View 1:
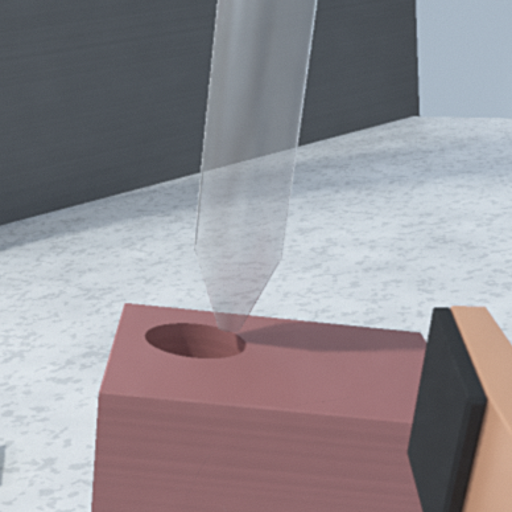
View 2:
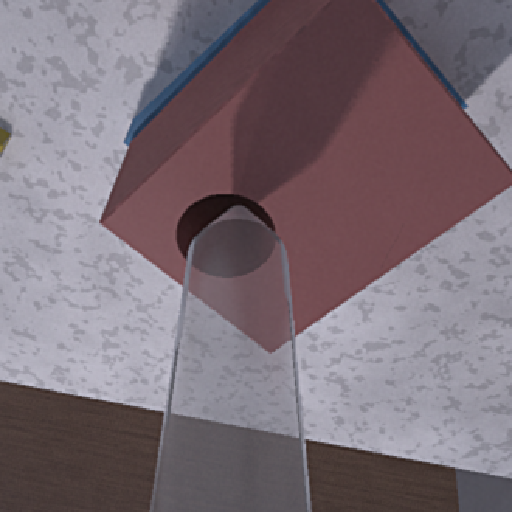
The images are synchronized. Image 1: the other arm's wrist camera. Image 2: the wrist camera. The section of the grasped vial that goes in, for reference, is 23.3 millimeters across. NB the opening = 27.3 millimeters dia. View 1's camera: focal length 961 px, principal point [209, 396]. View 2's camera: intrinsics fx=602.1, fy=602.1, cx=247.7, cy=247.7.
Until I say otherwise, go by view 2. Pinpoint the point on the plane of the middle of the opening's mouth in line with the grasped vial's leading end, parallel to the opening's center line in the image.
[238, 209]
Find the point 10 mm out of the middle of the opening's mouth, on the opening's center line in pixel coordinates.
[224, 258]
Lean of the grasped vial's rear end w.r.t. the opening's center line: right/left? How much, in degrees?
0°
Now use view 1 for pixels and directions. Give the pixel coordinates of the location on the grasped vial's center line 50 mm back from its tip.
[251, 138]
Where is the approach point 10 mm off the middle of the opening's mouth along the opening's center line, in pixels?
[199, 304]
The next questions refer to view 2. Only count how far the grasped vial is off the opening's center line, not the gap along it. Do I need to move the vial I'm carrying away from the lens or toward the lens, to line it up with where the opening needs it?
I need to move it away from the lens.
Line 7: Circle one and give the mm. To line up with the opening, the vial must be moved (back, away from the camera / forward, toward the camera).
Back, away from the camera, 8.9 mm
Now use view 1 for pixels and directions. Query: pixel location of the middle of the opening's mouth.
[195, 340]
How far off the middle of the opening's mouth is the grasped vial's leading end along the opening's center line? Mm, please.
2.8 mm
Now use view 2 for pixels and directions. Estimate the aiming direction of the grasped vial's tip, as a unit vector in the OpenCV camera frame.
[0.00, -0.56, 0.83]
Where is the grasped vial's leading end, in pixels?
[238, 215]
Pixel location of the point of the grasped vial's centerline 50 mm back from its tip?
[235, 349]
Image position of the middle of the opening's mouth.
[226, 237]
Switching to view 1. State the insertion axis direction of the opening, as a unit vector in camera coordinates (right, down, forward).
[-0.10, 0.92, 0.39]
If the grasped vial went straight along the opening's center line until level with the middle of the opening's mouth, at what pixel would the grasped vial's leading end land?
[227, 338]
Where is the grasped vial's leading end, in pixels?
[229, 328]
